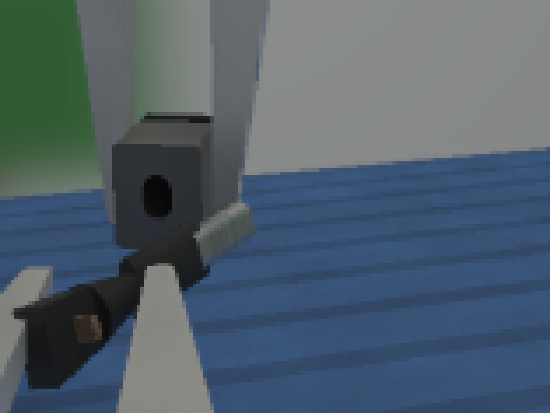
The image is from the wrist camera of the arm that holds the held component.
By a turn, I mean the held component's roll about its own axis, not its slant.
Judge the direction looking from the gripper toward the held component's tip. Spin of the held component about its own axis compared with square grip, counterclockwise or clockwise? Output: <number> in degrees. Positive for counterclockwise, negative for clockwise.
16.3

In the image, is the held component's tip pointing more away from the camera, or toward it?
away
